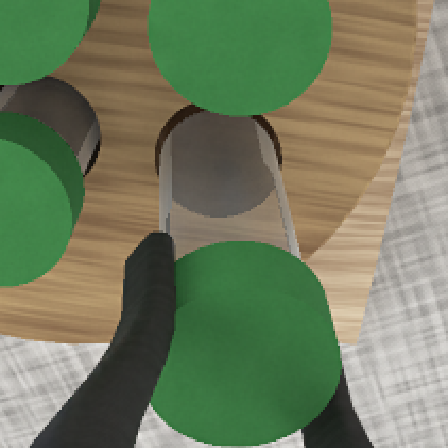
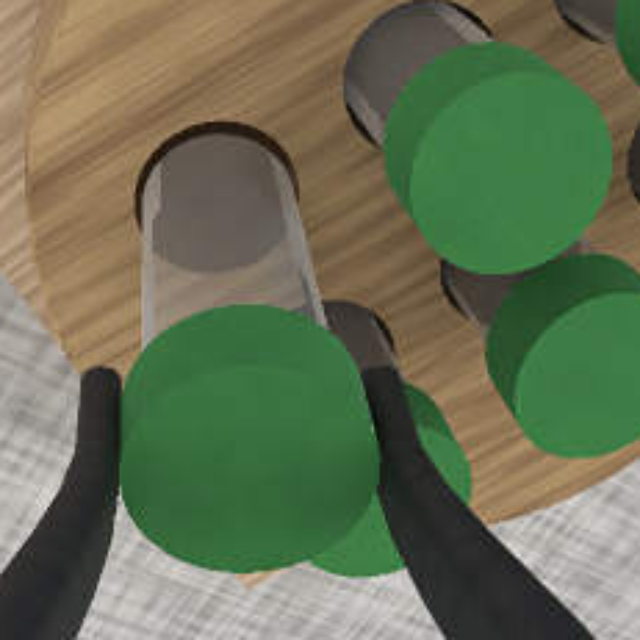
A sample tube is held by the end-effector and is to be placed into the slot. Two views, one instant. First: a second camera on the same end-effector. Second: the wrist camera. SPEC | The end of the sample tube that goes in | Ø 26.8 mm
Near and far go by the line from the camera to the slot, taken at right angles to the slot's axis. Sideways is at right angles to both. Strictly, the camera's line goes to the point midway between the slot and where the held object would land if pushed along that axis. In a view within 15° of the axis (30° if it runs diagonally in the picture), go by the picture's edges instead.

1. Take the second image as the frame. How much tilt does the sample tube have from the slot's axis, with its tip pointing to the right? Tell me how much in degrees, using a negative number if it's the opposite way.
6
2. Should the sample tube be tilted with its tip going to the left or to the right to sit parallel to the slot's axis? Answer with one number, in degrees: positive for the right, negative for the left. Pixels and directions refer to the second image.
-6
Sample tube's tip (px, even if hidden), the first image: (217, 161)
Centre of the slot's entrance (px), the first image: (218, 159)
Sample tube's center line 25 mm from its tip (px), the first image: (223, 213)
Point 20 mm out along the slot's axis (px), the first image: (214, 194)
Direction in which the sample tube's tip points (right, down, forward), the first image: [0.00, -0.51, 0.86]
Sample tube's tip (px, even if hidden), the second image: (218, 202)
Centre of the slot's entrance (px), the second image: (217, 199)
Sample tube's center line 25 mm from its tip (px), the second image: (226, 269)
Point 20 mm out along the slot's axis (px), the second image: (236, 248)
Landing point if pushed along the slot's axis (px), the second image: (217, 199)
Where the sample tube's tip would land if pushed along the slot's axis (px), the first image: (218, 159)
